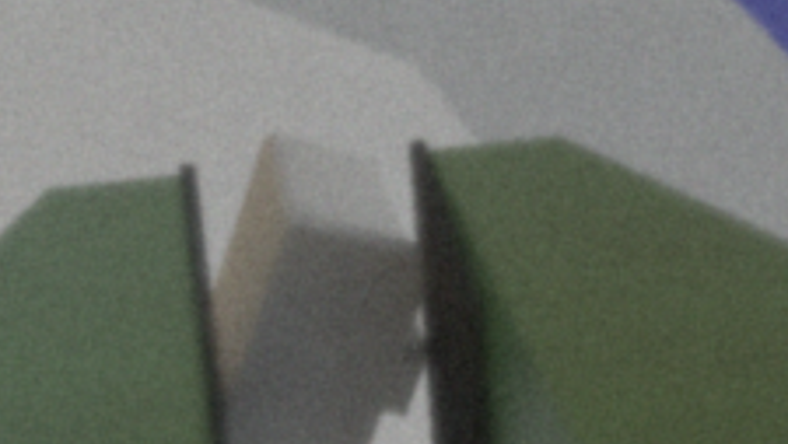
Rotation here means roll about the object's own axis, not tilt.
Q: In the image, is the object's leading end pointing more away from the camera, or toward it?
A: Away

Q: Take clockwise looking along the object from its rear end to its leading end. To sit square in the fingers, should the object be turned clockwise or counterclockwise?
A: Counterclockwise

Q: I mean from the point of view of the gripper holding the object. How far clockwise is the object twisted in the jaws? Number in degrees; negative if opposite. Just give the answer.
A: 23

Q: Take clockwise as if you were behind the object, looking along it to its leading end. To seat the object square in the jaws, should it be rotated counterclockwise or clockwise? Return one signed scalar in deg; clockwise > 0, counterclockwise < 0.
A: -23
